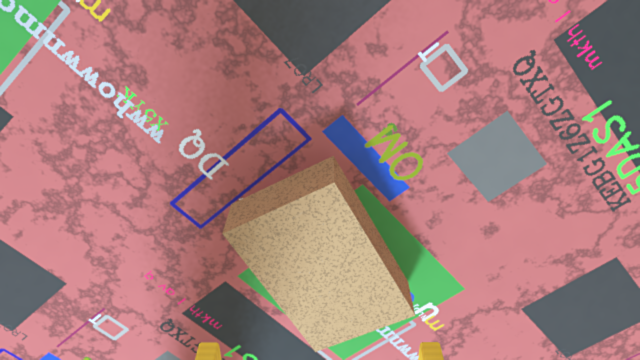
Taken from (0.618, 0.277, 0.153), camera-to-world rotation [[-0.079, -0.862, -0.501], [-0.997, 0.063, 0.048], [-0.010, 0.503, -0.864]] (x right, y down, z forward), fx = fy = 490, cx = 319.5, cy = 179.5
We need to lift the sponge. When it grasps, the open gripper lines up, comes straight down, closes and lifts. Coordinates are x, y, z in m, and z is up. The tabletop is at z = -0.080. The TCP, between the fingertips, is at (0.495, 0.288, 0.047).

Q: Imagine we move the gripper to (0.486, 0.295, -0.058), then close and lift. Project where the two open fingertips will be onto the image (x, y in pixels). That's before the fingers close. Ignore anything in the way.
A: (247, 196) and (369, 196)

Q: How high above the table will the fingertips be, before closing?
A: 0.022 m

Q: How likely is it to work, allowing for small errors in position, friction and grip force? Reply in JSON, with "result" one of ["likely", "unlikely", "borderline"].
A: {"result": "unlikely"}
